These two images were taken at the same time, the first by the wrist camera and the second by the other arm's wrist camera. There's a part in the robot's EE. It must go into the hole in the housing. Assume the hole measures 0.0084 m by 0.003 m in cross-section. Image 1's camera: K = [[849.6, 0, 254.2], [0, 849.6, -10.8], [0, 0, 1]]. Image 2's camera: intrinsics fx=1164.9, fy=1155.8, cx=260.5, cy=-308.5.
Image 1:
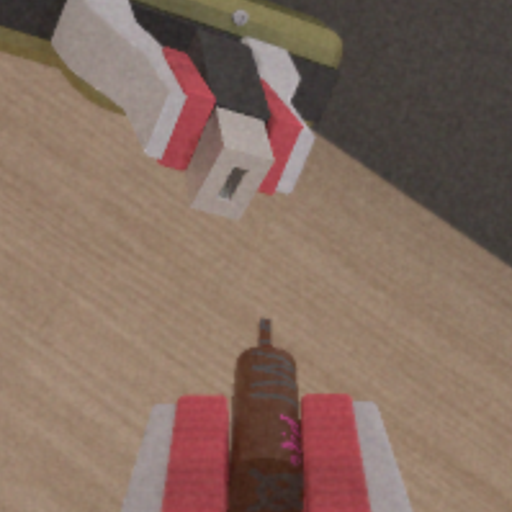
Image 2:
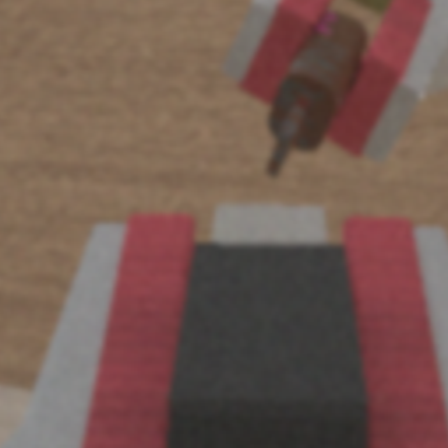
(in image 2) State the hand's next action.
Tilt the part's rear end 17° left and 13° away from the camera, pivoting on its leading end. Turn it 20° clockwise, as seen from its rear end. Shift the part 1.1 mm left and 1.4 mm away from the camera. Then guide it straight in.
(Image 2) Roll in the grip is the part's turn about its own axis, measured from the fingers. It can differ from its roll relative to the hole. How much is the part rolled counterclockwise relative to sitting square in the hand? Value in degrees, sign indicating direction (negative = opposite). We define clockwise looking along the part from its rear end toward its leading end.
-6
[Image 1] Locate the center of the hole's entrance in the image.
(231,184)
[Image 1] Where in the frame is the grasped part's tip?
(263,337)
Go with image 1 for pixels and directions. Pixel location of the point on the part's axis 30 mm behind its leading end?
(265,464)
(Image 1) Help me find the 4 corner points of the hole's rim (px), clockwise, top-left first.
(234,167), (246,171), (229,200), (217,197)
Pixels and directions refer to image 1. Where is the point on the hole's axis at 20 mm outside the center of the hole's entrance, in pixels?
(246,254)
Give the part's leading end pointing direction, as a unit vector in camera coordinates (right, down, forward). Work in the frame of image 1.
[0.00, -0.16, 0.99]
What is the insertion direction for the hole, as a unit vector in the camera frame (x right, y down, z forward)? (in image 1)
[-0.16, -0.47, 0.87]
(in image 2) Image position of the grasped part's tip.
(277,156)
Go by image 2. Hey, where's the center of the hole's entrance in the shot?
(269,285)
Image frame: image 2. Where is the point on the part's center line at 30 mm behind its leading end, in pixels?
(327,64)
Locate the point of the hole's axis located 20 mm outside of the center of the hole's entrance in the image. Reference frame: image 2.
(269,218)
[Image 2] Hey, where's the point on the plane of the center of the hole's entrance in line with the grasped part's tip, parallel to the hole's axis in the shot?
(278,272)
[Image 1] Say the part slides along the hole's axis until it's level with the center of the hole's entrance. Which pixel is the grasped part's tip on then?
(230,178)
